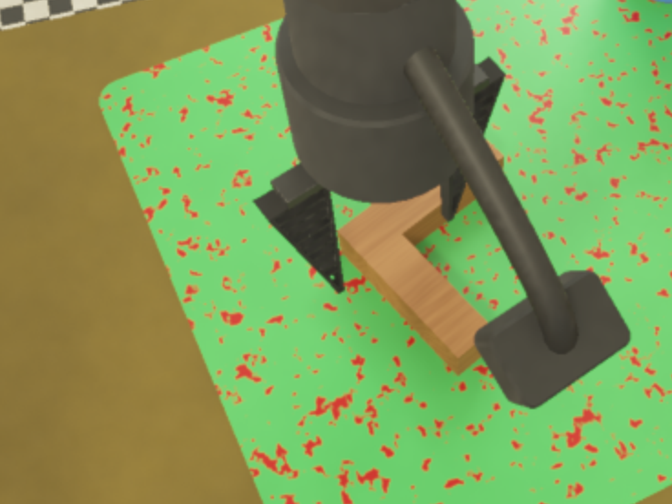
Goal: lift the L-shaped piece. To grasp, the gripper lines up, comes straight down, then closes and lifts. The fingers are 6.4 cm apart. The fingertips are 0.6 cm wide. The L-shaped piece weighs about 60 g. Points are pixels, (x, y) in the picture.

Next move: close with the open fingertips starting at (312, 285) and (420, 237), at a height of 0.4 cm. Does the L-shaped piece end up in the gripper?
No
